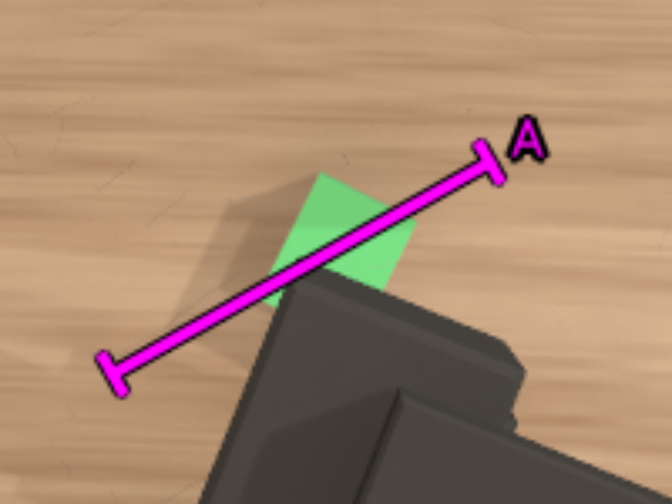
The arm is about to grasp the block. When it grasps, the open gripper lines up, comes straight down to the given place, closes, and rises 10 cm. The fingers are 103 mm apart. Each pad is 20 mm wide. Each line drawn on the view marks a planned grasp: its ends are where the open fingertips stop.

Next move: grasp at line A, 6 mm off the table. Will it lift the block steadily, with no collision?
Yes.
